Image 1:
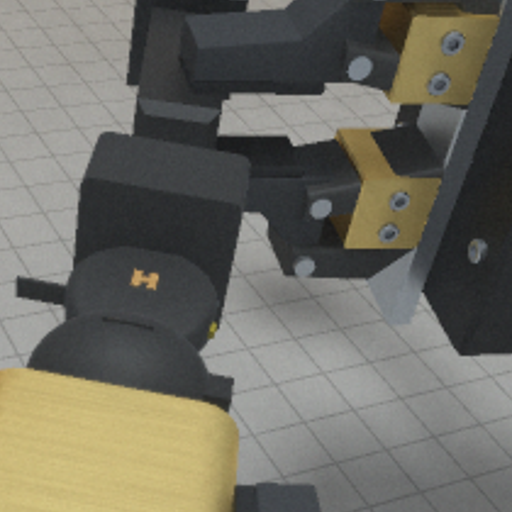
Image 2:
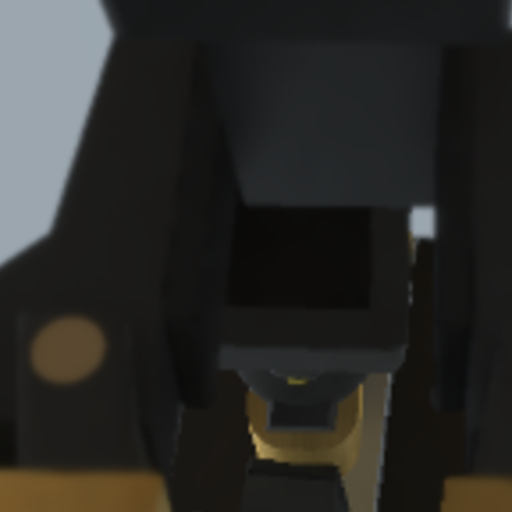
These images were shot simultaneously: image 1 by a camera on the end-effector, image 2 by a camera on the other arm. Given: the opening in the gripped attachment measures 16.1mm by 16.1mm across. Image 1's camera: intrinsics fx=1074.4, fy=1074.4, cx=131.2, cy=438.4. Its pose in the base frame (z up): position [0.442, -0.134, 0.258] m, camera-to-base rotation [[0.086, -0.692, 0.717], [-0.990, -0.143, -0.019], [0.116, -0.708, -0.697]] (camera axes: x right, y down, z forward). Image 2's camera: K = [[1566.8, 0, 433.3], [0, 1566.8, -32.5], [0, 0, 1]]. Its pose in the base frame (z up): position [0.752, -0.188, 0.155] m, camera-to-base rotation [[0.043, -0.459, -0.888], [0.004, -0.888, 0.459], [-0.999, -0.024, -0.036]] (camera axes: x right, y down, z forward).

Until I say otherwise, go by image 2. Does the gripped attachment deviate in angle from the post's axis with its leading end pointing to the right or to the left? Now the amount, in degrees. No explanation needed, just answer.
1° right

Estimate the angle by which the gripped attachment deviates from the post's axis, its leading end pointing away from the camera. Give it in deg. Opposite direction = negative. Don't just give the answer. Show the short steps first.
Leading end at (294, 230)
50 mm back along its center line: (306, 319)
If it were straight, that would be at (318, 347)
The difference has a component of 29.3 px further from the camera
At about 7.46 px/mm, that's 29.3 / 7.46 = 3.9 mm
Its back end leans asin(3.9 / 50) = 4° that way, so its leading end points nearer to the camera
=> -4

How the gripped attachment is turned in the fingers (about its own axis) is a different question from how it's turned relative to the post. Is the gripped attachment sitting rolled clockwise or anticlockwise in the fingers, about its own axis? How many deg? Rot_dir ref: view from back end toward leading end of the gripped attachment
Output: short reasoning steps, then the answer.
Across its leading end, its midline runs from (178, 227) to (411, 233)
Square in the fingers, that would run from (179, 217) to (410, 243)
So it's rolled about 5° clockwise
=> 5° clockwise

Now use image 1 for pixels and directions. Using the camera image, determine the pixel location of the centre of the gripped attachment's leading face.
(165, 209)

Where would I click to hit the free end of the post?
(172, 147)

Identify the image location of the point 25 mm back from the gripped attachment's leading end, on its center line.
(142, 298)

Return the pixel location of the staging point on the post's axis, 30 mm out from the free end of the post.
(161, 241)

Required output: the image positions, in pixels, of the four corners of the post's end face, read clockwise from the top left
(145, 114), (209, 123), (199, 179), (138, 170)

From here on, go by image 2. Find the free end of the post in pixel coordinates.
(343, 127)

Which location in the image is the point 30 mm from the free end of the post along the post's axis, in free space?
(353, 233)

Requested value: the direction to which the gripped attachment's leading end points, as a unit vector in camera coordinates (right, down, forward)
[0.05, -0.39, -0.92]

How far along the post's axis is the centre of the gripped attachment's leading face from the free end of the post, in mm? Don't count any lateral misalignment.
29.8 mm

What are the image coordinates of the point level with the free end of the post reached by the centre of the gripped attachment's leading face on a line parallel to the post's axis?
(273, 124)

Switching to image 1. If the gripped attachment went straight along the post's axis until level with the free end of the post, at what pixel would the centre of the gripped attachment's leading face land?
(176, 117)

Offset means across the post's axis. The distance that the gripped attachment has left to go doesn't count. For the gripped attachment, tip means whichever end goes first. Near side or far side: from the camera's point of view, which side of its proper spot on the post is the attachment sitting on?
Near side

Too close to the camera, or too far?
Too close.

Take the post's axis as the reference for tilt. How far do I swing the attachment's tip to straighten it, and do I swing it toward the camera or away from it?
2°, toward the camera

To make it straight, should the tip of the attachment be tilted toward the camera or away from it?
The tip should be tilted 2° toward the camera.
